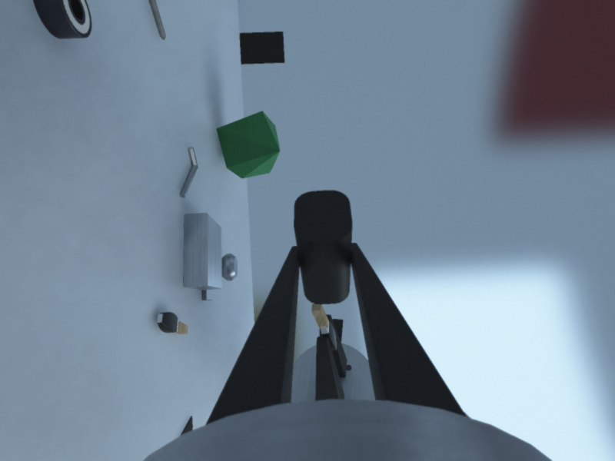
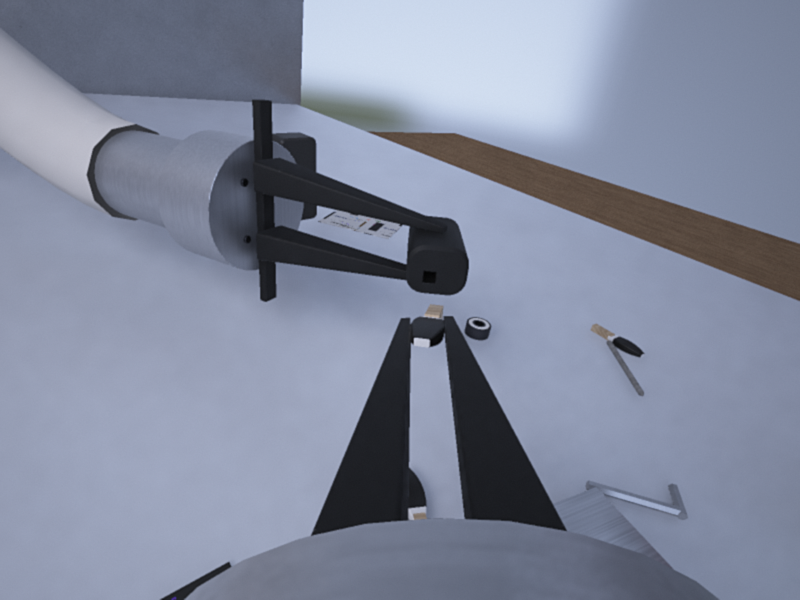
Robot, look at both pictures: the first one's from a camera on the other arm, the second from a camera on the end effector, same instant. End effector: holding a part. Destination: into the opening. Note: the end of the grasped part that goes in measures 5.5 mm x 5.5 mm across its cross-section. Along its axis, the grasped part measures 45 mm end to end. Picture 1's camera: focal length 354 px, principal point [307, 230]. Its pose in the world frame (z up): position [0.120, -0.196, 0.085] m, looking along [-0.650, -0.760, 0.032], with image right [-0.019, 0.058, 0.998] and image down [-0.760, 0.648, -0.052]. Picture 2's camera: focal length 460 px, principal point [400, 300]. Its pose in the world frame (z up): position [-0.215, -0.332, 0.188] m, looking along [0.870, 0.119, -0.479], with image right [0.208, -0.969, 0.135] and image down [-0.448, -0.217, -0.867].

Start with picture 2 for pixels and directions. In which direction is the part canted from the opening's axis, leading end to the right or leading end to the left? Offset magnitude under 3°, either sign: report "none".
right

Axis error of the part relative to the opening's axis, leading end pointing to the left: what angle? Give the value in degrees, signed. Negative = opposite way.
-7

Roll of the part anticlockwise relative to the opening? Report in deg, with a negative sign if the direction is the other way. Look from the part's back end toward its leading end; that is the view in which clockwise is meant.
2

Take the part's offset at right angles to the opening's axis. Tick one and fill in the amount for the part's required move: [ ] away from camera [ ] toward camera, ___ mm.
Toward camera, 4.1 mm

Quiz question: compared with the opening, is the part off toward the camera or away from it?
Away from it

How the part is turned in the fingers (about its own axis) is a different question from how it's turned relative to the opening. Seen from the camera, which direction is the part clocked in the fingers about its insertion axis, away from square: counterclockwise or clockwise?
clockwise

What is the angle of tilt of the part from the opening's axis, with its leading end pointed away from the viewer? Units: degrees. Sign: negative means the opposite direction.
14

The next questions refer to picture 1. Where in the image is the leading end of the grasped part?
[316, 306]

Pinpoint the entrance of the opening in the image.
[320, 287]

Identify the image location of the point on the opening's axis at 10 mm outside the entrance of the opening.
[321, 296]

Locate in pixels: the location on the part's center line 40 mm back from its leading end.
[332, 342]

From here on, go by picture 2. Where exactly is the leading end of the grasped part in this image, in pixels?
[436, 311]

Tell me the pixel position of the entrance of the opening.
[429, 277]

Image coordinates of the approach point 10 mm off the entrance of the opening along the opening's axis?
[430, 286]

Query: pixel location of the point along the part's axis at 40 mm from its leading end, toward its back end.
[423, 338]

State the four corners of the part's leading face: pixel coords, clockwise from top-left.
[430, 304], [443, 305], [442, 318], [429, 316]

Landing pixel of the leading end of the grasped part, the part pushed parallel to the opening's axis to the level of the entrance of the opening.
[434, 285]

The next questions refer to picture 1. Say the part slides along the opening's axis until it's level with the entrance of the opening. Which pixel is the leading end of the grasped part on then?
[313, 283]
